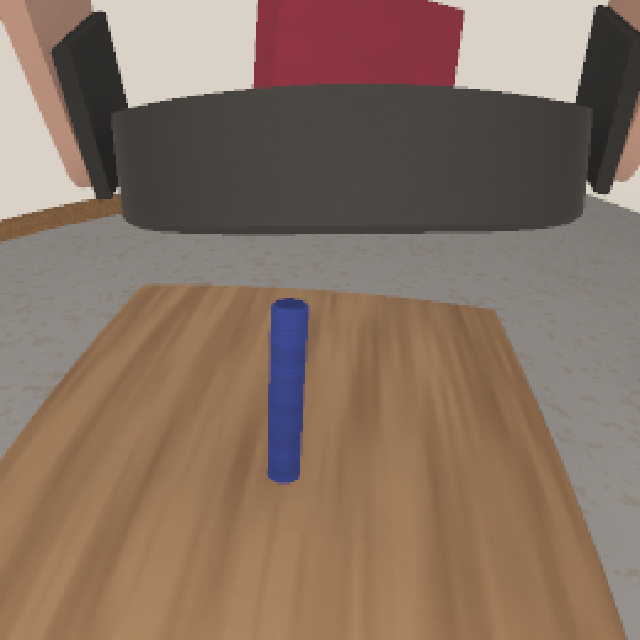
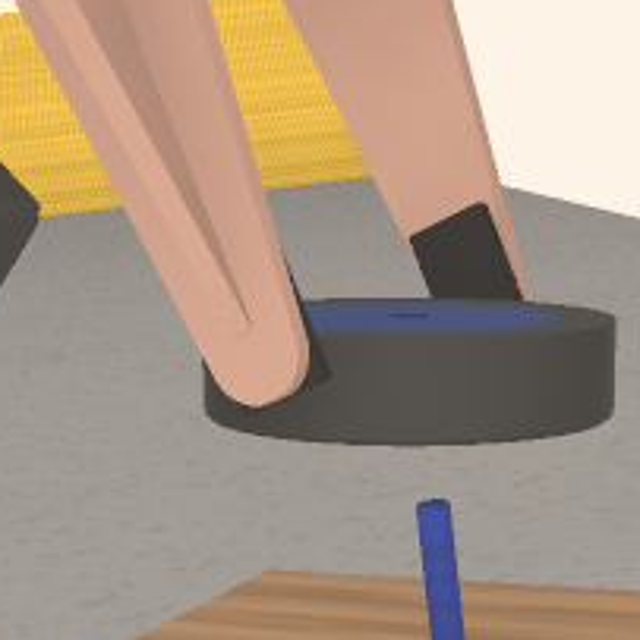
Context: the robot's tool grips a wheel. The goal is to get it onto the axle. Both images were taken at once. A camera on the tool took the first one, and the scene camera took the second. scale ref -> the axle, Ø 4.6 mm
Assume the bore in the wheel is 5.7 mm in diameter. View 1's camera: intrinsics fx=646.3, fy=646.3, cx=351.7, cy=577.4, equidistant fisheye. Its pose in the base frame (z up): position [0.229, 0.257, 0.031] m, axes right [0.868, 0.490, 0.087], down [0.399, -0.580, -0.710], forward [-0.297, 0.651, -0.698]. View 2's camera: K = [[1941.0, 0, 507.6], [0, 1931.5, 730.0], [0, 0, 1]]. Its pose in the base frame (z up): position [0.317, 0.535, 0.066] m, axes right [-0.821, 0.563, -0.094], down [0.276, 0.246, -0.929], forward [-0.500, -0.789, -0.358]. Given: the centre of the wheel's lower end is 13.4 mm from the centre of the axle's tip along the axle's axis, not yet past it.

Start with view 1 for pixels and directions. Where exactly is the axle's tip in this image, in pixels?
[290, 303]
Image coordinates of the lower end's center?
[352, 197]
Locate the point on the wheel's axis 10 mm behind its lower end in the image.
[352, 113]
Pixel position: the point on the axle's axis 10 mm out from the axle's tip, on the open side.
[294, 224]
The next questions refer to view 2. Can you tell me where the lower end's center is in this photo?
[410, 414]
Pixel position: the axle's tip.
[432, 502]
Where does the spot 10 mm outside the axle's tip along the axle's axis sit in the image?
[424, 428]
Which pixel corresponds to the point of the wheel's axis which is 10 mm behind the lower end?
[409, 334]
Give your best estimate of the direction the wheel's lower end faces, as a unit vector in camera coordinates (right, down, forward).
[-0.01, 0.95, 0.30]
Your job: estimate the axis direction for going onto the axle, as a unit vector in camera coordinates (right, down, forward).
[0.09, 0.93, 0.36]
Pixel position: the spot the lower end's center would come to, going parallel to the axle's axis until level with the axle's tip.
[422, 516]
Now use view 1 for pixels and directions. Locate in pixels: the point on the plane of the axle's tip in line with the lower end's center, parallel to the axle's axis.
[343, 301]
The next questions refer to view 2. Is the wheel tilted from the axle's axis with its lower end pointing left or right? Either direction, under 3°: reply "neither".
left
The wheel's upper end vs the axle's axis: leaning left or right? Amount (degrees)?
right, 6°
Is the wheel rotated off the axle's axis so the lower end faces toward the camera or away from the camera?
toward
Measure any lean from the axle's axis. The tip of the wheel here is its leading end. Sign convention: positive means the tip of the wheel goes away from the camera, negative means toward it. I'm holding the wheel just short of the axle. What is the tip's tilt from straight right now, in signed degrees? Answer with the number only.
-3
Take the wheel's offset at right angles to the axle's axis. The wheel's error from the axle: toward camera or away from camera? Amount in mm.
Toward camera, 6.4 mm.
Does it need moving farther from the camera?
Yes.
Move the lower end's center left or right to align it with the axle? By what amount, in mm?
right, 1.6 mm
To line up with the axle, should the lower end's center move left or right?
right
